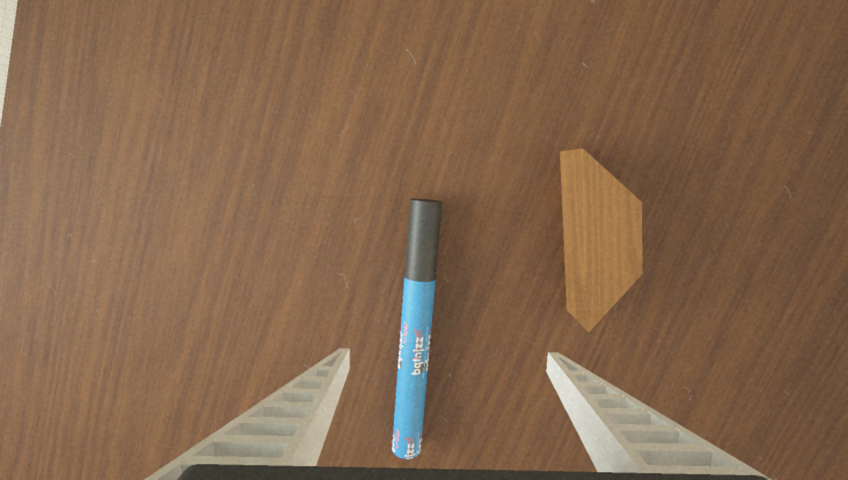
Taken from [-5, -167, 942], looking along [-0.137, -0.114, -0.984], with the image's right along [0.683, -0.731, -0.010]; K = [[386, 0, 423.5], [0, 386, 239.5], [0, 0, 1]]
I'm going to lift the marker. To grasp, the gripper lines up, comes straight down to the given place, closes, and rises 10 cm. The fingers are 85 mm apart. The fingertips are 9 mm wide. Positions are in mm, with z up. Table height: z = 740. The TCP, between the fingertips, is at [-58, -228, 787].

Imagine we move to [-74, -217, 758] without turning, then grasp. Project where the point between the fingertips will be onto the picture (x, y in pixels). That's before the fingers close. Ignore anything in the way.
[407, 339]

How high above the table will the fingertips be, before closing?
18 mm

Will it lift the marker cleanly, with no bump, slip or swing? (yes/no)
no

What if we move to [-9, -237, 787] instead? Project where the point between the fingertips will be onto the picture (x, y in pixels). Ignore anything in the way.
[545, 294]

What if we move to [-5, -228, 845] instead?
[599, 329]

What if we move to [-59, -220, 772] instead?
[433, 334]

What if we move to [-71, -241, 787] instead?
[448, 398]

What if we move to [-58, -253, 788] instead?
[488, 396]
